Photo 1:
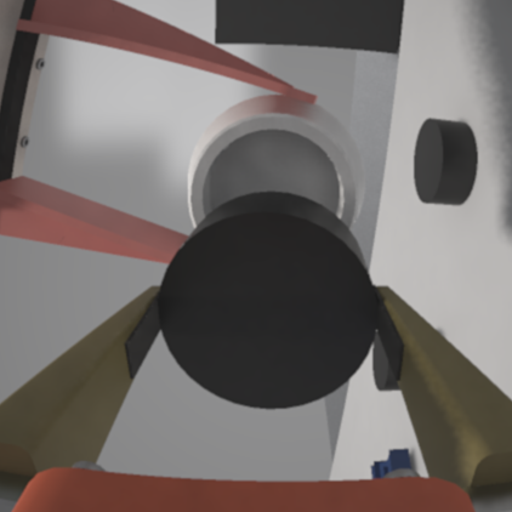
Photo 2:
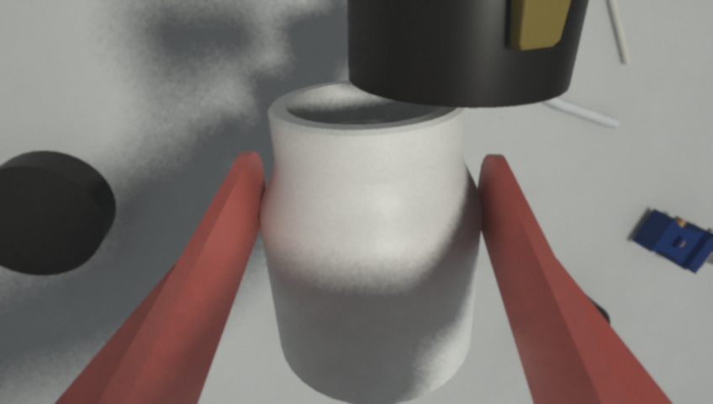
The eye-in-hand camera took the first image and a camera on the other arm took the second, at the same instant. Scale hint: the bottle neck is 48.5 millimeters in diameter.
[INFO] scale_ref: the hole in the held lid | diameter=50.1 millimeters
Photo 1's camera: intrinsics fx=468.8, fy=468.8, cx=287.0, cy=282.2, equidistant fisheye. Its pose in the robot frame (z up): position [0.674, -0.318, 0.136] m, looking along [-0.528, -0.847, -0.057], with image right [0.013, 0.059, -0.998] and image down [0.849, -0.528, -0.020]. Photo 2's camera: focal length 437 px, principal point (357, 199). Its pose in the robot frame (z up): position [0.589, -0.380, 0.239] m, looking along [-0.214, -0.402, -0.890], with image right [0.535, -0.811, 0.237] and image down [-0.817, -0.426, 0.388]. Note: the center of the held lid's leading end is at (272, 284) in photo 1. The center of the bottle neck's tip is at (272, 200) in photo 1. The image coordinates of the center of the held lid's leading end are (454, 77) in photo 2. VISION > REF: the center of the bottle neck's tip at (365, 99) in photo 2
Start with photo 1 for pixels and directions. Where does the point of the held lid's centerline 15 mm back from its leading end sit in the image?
(268, 307)

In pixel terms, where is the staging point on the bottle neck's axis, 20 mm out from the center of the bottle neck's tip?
(269, 216)

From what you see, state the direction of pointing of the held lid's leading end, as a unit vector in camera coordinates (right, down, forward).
[0.04, -0.39, 0.92]

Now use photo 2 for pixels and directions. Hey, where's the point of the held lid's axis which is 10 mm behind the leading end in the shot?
(458, 36)

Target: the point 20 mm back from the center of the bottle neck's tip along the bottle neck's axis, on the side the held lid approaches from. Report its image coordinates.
(362, 12)

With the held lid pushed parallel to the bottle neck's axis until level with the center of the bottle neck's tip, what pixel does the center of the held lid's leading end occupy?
(453, 88)

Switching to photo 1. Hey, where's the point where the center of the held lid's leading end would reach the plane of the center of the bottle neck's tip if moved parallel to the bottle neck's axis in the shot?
(272, 280)

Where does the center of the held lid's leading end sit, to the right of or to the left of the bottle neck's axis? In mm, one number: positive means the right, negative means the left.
+3

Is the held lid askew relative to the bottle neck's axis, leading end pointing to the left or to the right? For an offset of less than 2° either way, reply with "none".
none

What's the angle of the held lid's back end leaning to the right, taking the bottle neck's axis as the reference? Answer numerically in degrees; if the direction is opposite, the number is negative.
-1

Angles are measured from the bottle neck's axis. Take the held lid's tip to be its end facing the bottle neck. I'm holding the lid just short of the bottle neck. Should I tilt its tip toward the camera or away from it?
Away from the camera.

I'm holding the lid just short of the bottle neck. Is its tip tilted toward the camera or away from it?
Toward the camera.

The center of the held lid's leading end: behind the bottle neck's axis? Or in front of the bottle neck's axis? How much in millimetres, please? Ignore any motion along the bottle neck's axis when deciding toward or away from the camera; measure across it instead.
24 mm behind

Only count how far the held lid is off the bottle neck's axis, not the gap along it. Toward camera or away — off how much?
24 mm away from the camera.

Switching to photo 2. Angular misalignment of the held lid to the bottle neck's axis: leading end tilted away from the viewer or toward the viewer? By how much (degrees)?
1° away
